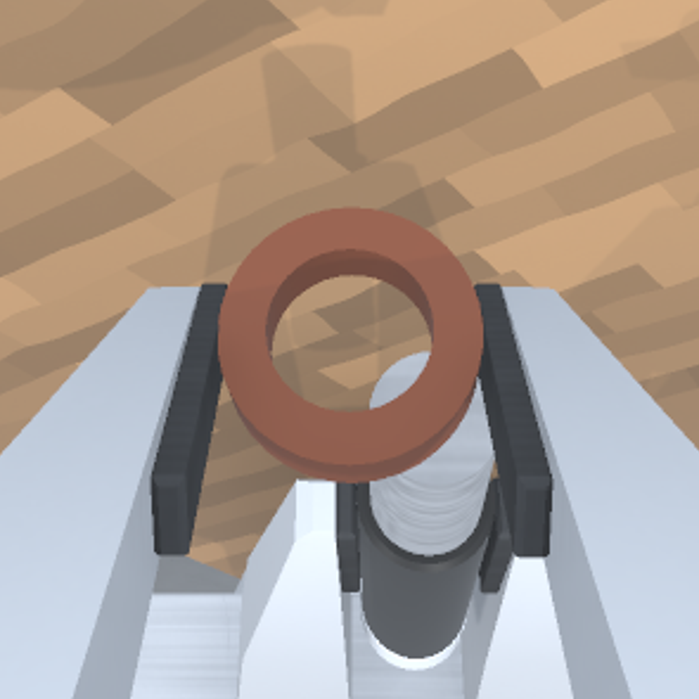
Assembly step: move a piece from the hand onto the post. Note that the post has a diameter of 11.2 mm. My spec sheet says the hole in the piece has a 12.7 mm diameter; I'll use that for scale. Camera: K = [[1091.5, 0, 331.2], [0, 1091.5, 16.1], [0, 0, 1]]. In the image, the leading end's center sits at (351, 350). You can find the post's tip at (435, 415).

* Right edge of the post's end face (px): (501, 419)
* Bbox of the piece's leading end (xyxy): [225, 235, 479, 482]
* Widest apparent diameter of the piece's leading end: 253 px
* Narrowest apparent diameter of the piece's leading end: 247 px
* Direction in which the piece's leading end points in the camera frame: [0.05, 0.61, 0.79]
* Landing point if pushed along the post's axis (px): (353, 395)

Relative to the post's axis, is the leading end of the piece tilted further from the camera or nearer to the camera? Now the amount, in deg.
Further, 2°

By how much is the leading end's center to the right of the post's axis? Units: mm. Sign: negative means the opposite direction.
-6.9

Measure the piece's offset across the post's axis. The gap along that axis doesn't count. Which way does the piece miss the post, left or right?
left

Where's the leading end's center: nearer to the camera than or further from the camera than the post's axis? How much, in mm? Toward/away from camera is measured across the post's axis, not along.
Further, 1.3 mm

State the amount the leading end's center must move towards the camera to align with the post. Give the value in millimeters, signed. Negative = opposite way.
1.3
